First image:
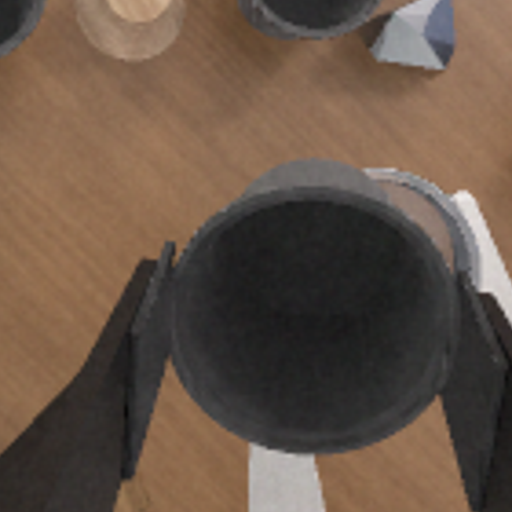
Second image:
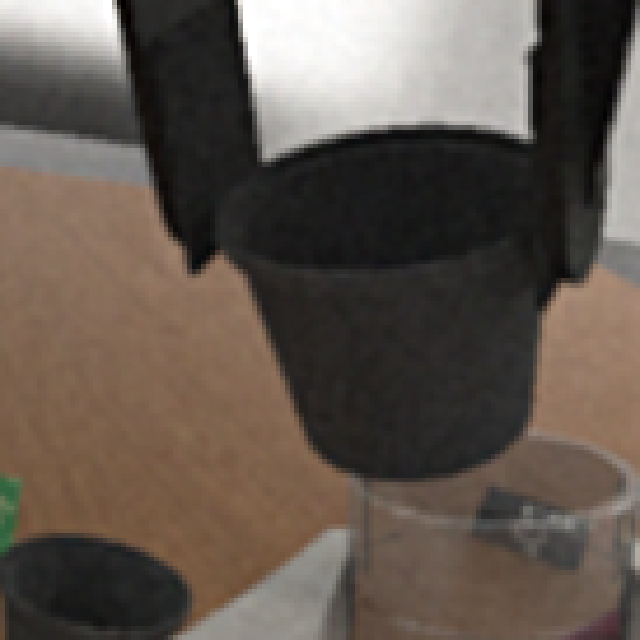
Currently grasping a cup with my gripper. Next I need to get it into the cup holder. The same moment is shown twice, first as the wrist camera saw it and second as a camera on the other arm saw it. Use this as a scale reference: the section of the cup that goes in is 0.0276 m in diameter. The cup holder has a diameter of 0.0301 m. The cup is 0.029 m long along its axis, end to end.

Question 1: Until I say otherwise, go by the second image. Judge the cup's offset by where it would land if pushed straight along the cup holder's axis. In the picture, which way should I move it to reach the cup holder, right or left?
right
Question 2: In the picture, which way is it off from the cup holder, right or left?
left
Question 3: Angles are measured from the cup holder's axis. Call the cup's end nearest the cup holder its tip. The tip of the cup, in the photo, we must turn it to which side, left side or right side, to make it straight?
left
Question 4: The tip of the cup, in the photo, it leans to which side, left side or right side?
right
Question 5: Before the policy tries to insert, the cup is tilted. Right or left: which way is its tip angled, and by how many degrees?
Right, 7 degrees
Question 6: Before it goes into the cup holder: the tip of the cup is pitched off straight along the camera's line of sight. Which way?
Away from the lens
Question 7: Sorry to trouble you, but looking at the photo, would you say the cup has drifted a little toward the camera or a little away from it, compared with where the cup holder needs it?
away
